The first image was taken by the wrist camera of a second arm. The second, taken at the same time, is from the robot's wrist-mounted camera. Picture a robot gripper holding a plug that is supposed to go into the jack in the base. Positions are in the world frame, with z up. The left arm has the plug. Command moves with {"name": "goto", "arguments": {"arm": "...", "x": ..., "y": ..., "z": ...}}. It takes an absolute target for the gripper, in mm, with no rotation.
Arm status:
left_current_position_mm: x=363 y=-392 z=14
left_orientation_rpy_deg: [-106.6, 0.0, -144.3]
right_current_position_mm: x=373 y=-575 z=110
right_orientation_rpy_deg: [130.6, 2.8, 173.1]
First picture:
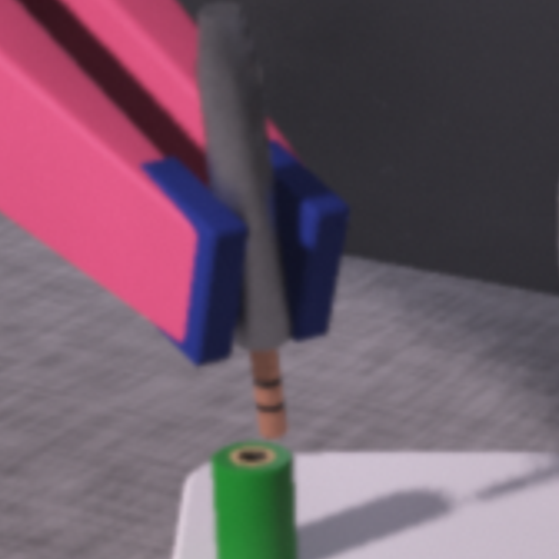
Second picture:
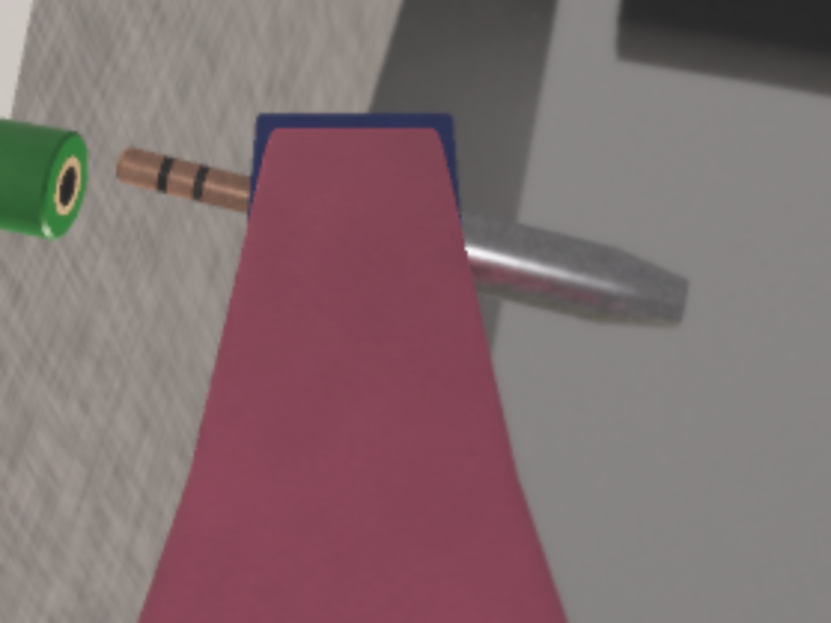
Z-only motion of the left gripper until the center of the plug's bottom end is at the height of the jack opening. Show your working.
Now at x=363 y=-392 z=14
Move by x=0 y=0 z=-4
x: 363 + 0 = 363
y: -392 + 0 = -392
z: 14 - 4 = 10
Answer: {"name": "goto", "arguments": {"arm": "left", "x": 363, "y": -392, "z": 10}}

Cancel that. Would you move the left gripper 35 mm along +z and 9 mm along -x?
{"name": "goto", "arguments": {"arm": "left", "x": 354, "y": -392, "z": 49}}
